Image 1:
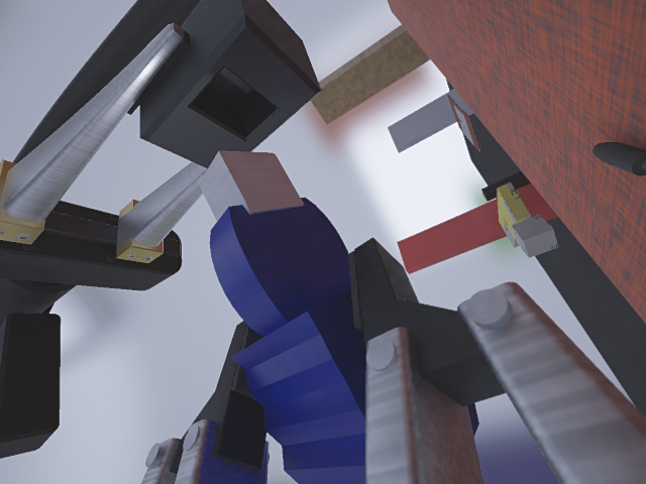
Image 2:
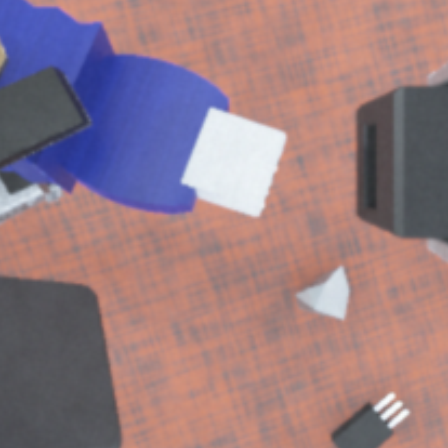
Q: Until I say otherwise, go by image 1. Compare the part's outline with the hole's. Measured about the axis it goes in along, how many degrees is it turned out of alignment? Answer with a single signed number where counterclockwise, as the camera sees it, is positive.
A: +13 degrees

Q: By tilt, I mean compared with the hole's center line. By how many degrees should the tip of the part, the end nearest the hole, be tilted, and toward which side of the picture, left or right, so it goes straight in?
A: 16° to the right

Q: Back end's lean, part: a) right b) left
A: a

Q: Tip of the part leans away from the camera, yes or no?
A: No

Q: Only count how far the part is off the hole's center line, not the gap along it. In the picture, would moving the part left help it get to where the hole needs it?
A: No

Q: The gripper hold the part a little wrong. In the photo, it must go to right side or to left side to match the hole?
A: Right side

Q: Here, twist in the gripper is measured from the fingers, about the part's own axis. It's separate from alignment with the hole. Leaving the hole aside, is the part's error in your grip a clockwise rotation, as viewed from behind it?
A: No

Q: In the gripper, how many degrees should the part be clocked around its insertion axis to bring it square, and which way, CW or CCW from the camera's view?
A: 13° CW
